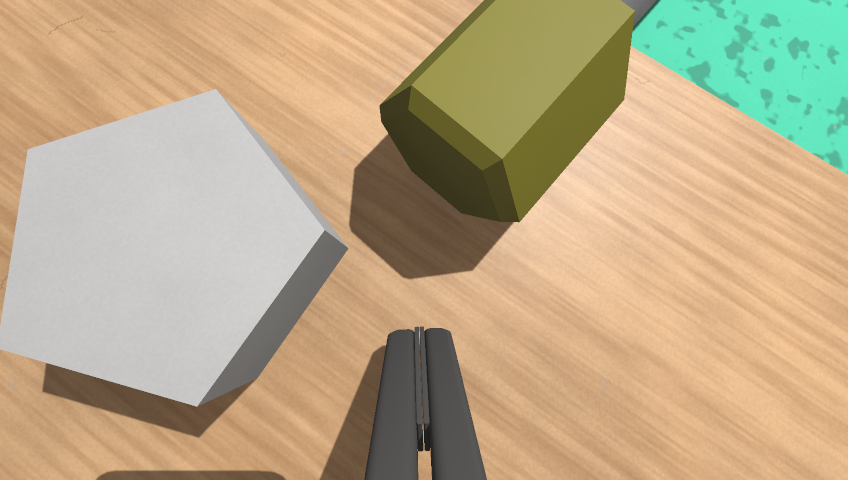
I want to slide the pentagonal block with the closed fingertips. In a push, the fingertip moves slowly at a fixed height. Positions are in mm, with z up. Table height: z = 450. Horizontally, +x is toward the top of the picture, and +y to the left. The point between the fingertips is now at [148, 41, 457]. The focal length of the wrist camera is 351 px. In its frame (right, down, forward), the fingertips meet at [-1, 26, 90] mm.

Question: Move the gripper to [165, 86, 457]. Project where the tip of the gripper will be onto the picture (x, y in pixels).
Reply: [251, 272]

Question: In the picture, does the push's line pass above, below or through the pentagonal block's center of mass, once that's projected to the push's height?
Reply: Through it

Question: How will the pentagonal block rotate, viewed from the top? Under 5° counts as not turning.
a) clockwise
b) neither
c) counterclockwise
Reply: b
